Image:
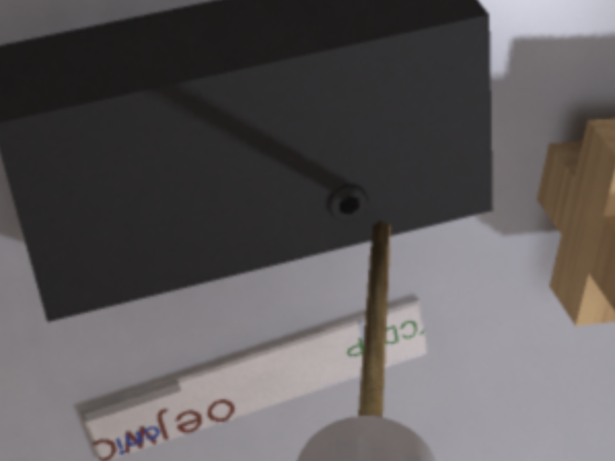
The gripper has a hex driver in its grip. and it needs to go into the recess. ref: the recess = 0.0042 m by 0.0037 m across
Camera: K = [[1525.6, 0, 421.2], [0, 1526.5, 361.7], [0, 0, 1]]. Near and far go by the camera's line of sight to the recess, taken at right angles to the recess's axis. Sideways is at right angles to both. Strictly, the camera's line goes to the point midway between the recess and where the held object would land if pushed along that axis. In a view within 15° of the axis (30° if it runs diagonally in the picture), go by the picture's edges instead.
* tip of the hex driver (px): [381, 228]
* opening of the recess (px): [349, 205]
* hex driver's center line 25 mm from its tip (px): [377, 286]
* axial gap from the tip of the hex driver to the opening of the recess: 7 mm
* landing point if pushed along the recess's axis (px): [368, 206]
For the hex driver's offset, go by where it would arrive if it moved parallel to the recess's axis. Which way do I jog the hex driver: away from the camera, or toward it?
toward
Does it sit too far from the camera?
Yes.
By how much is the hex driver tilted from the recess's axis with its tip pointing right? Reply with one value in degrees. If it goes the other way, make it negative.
12
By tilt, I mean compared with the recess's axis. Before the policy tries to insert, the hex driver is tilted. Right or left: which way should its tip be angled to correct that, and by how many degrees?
Left, 12 degrees
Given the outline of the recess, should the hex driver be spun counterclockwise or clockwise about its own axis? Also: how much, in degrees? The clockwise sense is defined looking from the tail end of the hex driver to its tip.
Hard to tell from this view: somewhere between 4° clockwise and 28° counterclockwise. I'd look again from closer, or from another side.
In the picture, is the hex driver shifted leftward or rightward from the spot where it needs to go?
It's shifted rightward.
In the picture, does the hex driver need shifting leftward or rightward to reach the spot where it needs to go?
It needs shifting leftward.
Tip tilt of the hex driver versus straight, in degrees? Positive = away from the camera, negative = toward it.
+21°
